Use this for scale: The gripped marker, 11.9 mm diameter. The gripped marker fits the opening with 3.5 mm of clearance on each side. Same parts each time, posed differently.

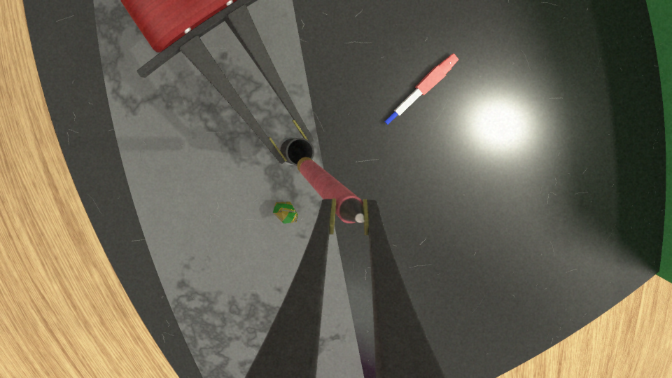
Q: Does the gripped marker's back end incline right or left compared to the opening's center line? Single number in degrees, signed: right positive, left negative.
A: 0
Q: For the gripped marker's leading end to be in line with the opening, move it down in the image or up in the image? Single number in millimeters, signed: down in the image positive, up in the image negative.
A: -8.9
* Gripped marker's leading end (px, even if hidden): (305, 165)
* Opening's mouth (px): (300, 152)
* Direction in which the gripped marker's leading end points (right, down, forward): [-0.25, -0.23, 0.94]

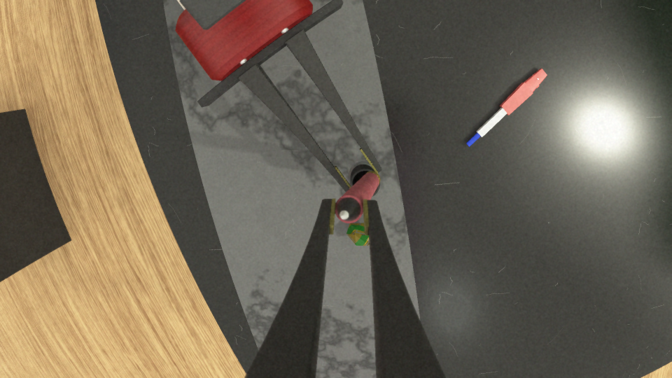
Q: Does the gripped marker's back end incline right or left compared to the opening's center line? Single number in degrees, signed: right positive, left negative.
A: -9
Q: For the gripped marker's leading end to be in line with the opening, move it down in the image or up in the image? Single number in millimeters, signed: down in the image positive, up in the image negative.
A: +4.0
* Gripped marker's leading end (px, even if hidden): (372, 179)
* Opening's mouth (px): (365, 183)
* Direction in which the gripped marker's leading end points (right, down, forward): [0.18, -0.14, 0.97]

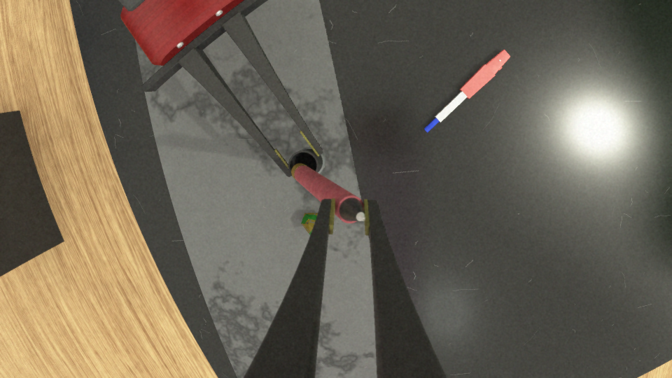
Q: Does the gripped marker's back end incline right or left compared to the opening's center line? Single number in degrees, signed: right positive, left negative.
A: +19
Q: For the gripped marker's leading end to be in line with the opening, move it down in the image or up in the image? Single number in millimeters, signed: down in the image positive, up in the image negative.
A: -3.9
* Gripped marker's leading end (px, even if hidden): (299, 171)
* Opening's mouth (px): (303, 165)
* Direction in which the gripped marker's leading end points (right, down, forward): [-0.29, -0.19, 0.94]

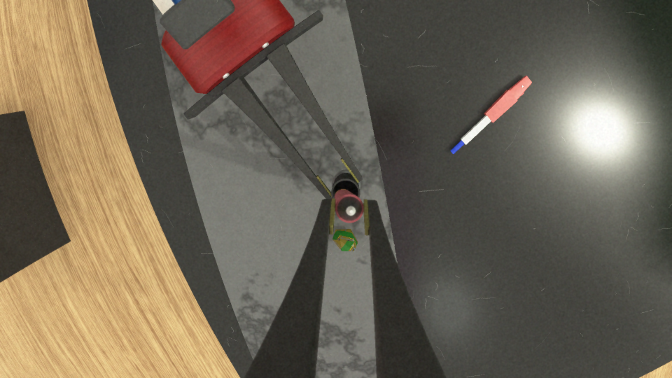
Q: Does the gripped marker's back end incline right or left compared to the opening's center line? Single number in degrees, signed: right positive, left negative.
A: +2
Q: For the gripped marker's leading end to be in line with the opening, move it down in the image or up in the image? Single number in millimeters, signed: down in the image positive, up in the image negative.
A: -1.0
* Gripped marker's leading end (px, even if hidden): (342, 197)
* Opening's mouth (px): (345, 193)
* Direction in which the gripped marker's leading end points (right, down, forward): [-0.01, -0.02, 1.00]

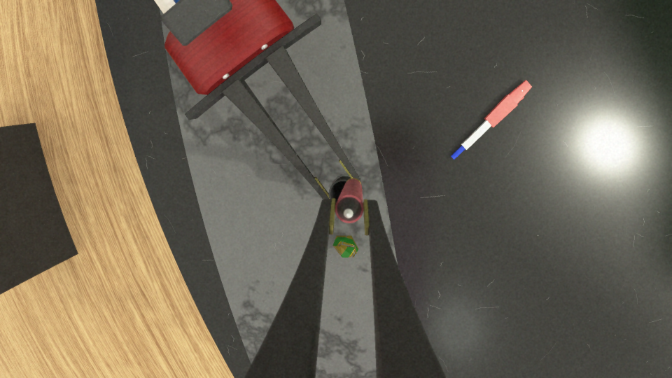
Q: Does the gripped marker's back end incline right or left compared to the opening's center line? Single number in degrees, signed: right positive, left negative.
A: 0
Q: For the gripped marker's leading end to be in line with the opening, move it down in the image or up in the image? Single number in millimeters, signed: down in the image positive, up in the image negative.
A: +6.7
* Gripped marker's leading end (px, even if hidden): (353, 186)
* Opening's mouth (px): (343, 193)
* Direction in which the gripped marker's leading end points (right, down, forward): [0.06, -0.09, 0.99]

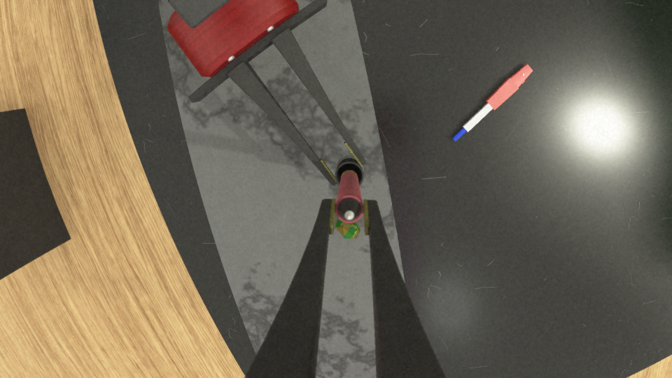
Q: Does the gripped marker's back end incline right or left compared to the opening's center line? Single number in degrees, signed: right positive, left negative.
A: 0
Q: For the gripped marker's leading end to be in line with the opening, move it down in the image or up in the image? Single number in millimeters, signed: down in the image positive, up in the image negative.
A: 0.0
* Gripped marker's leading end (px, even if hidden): (349, 178)
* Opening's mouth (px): (349, 176)
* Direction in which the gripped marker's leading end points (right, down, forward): [0.04, -0.15, 0.99]

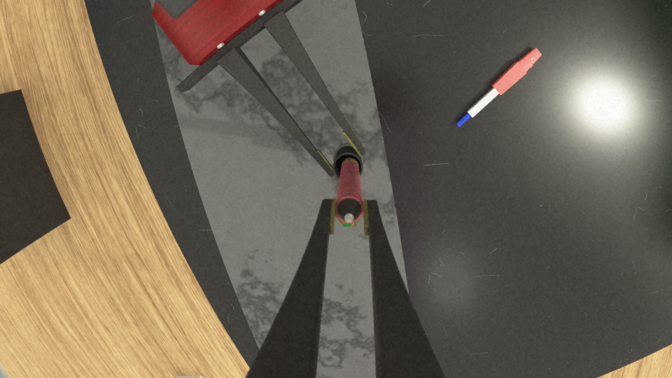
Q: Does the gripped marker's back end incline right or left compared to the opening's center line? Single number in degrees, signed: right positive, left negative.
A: 0
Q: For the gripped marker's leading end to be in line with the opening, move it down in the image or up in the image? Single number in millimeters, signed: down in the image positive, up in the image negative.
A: +1.2
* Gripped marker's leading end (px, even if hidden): (350, 166)
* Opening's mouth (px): (347, 167)
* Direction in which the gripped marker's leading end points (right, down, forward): [0.04, -0.23, 0.97]

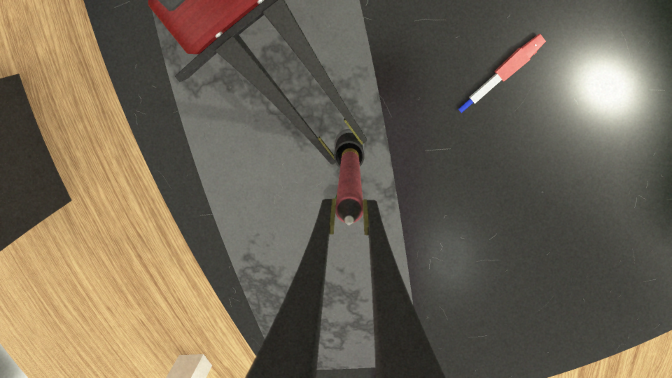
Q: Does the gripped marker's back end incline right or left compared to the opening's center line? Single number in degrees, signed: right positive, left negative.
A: 0
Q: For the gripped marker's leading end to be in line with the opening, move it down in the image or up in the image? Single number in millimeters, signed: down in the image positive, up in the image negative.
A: 0.0
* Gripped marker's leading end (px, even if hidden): (350, 156)
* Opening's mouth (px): (349, 156)
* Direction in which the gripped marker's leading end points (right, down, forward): [0.04, -0.29, 0.96]
